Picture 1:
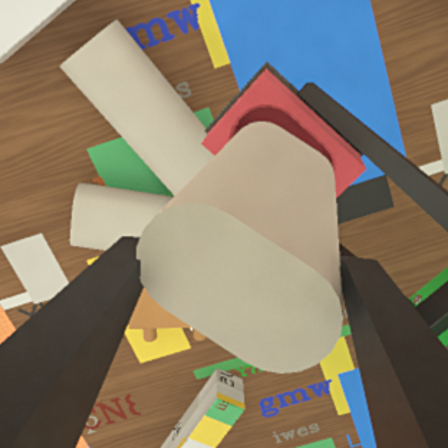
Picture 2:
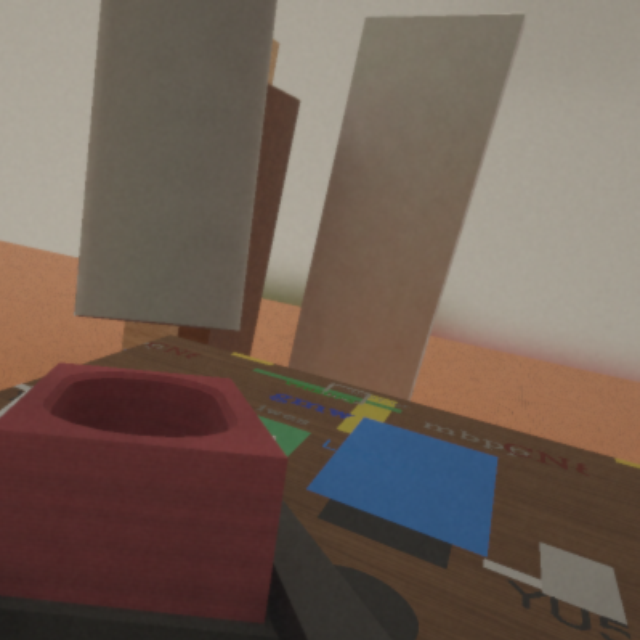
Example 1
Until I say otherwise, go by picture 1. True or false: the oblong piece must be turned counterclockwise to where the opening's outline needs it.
False
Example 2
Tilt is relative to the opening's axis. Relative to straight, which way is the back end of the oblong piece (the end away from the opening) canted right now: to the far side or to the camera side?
Camera side
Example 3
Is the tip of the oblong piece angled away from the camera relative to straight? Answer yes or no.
yes
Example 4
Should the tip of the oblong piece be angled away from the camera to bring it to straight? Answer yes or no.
no
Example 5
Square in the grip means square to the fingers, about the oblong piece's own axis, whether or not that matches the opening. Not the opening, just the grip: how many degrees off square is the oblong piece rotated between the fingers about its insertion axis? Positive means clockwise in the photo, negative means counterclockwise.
27°
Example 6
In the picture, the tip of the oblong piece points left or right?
right
